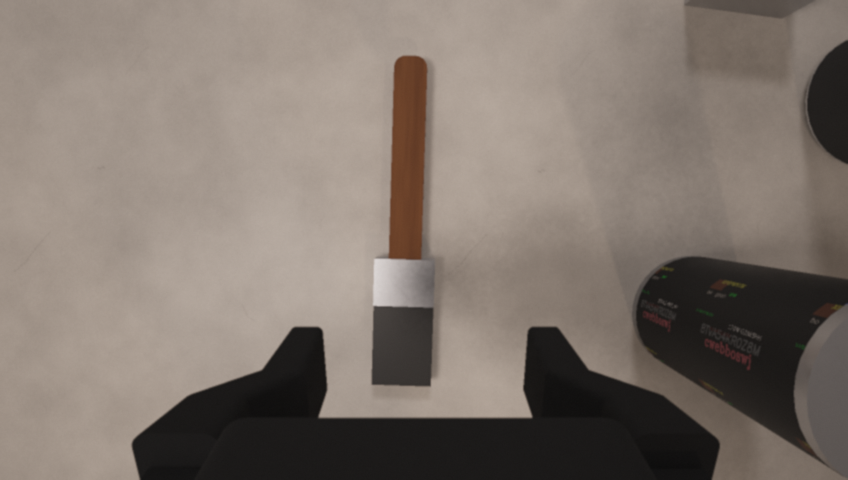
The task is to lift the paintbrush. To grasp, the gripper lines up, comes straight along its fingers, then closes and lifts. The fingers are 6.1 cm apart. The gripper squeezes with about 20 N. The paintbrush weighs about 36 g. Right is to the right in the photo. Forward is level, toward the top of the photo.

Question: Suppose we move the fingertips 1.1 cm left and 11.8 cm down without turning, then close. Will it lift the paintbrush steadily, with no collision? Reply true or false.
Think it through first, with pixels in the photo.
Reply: Open fingertips: [350, 293] and [459, 293]
Their height above the table: 0.8 cm
Way in: clear.
The fingers overlap it by 0.7 cm from their tips.
Width at the pads: 3.3 cm
Once gripped, the pads press on it head-on.
Weight: about 36 g
Center of mass: [405, 246]
The pads can hold that.
Answer: true

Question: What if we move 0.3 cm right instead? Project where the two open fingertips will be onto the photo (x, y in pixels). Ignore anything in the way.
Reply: [334, 361] and [533, 361]

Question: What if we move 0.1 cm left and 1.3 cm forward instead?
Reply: [323, 317] and [523, 317]
